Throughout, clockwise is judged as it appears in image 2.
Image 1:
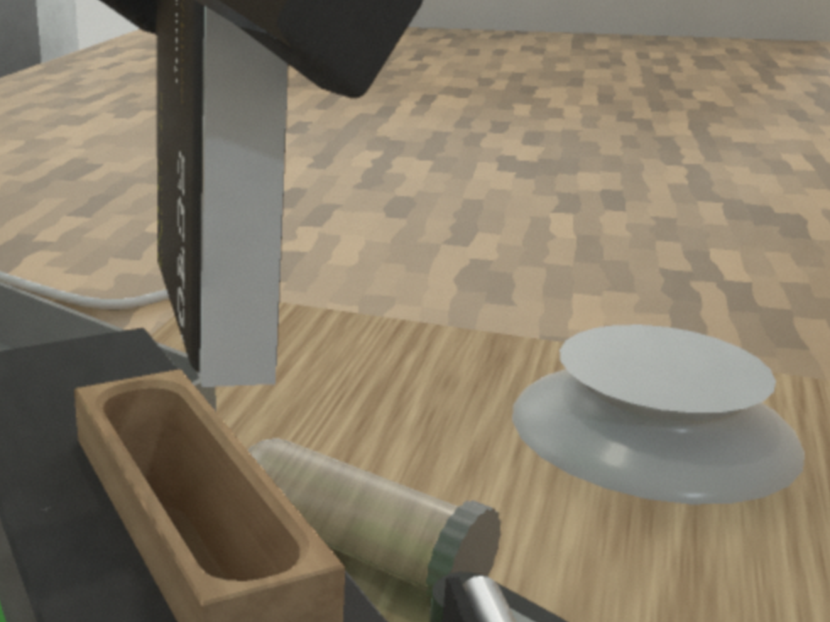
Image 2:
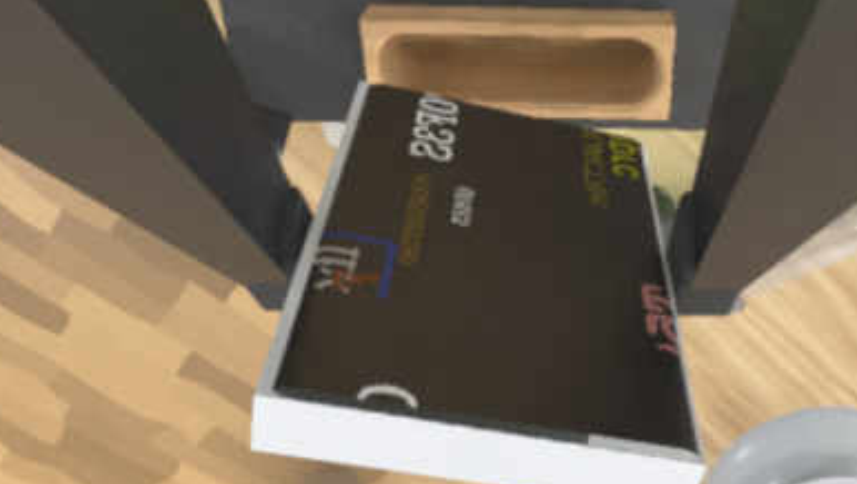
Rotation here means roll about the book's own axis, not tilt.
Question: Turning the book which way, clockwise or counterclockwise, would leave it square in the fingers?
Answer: Counterclockwise
